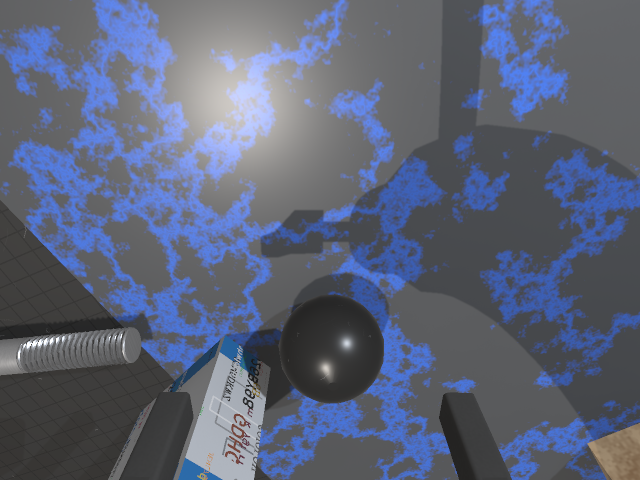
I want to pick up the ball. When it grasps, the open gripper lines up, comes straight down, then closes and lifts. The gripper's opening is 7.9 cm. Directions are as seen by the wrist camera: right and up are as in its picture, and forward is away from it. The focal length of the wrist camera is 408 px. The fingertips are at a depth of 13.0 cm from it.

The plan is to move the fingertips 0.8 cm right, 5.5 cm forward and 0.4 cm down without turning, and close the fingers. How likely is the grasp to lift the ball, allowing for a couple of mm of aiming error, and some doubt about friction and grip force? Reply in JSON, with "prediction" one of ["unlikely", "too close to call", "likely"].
{"prediction": "unlikely"}
